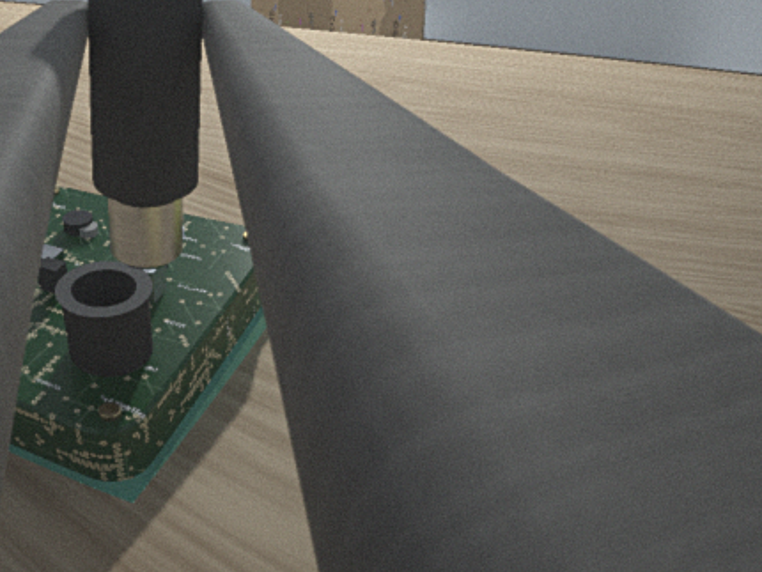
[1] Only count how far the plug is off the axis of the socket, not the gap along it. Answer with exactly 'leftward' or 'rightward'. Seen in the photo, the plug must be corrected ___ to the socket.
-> leftward

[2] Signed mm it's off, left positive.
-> -8 mm

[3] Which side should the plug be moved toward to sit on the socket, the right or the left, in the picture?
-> left

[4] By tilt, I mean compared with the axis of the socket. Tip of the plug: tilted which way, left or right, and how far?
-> 3.2° to the left

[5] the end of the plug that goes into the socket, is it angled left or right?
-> left

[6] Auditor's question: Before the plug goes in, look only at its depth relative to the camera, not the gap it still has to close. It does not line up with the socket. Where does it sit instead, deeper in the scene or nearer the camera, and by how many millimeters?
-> Nearer the camera, 13 mm
